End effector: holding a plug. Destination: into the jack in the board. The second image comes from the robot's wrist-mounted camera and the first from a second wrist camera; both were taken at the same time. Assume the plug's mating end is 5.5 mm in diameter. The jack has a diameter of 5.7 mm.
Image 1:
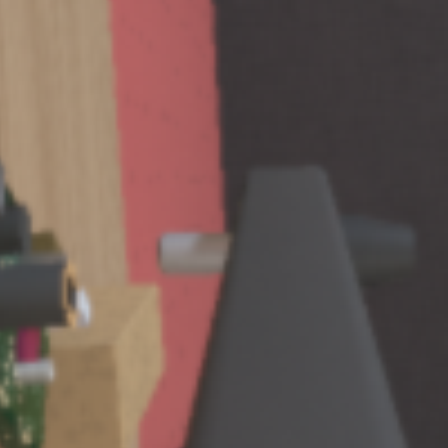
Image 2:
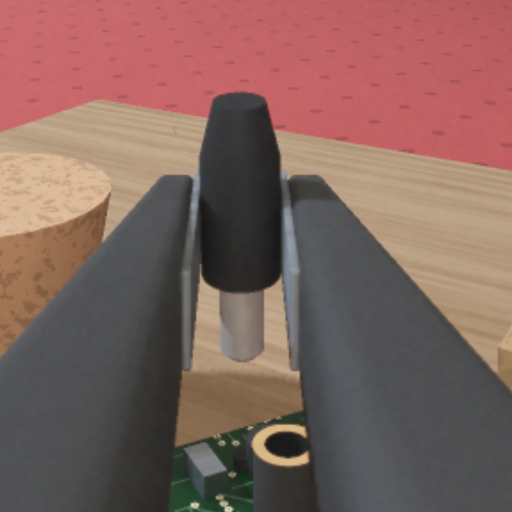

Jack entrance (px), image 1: (71, 294)
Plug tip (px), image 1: (158, 253)
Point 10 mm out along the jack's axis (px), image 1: (148, 290)
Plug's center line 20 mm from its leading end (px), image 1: (312, 252)
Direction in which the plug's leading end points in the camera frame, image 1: [-1.00, 0.01, -0.01]
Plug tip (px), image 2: (242, 352)
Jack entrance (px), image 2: (286, 444)
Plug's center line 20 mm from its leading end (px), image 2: (240, 204)
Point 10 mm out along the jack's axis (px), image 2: (287, 370)
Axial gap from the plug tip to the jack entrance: 12.0 mm
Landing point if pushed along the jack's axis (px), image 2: (242, 441)
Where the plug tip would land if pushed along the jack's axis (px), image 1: (65, 258)
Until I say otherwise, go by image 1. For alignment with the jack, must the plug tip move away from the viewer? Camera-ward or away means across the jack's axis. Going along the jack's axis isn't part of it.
Yes
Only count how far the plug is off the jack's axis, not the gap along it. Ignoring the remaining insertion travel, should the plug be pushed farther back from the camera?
Yes.
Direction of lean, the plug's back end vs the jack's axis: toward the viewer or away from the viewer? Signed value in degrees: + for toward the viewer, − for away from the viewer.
4.0
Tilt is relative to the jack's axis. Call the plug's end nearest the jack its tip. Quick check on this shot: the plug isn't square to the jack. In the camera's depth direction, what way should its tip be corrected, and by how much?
Toward the camera, 4.0°
